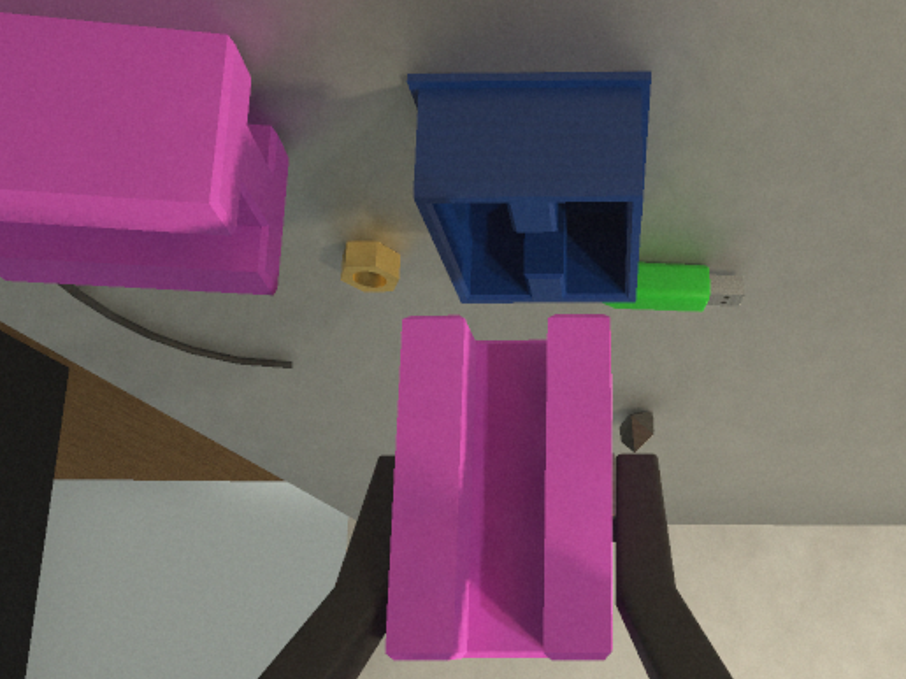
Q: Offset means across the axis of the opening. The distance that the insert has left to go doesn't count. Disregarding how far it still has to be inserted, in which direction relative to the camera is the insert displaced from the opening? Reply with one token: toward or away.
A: toward
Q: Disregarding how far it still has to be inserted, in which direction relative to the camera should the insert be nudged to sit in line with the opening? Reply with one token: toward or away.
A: away
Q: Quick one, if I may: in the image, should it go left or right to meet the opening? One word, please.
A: right
